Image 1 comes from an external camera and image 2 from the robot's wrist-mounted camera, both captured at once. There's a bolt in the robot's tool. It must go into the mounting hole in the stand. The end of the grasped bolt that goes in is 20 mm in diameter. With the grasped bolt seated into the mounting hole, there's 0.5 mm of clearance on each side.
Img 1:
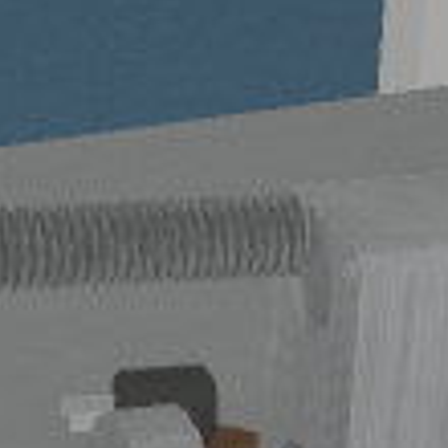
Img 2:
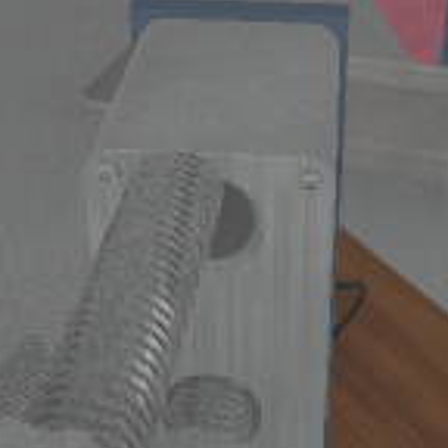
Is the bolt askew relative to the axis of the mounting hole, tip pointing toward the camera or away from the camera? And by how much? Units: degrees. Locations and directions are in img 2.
0°
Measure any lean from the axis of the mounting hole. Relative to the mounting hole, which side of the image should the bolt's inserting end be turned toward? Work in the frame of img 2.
Left
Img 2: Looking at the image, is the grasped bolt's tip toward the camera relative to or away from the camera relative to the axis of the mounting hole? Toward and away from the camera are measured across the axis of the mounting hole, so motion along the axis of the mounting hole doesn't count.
Toward
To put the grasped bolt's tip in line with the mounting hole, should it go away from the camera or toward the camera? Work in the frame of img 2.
Away
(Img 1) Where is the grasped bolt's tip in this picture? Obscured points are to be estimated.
(299, 234)
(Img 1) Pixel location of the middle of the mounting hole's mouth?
(311, 283)
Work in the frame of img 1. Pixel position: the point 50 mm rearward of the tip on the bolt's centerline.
(94, 244)
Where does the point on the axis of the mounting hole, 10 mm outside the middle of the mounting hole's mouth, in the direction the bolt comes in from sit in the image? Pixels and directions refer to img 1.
(271, 286)
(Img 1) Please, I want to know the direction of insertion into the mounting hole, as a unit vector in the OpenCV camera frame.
[0.93, -0.08, 0.35]
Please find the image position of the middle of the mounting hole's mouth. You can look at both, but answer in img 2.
(205, 225)
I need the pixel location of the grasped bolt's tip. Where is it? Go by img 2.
(178, 186)
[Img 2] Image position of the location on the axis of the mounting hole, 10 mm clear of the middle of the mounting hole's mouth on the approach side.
(199, 251)
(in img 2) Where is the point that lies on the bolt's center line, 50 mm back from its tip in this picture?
(123, 334)
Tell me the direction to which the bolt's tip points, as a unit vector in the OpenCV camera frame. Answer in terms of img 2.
[0.11, -0.52, 0.85]
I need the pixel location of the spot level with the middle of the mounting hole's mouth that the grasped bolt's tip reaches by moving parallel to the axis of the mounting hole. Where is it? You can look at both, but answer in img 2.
(179, 182)
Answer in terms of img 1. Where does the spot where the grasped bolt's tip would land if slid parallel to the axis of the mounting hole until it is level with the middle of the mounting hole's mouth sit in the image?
(305, 233)
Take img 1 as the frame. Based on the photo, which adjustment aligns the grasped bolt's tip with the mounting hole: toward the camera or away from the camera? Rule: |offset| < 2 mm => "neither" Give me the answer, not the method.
neither
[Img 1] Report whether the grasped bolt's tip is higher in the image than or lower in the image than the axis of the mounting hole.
Higher
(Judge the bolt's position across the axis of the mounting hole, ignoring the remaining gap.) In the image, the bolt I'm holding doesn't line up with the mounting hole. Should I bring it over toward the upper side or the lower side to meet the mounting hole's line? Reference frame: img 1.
lower
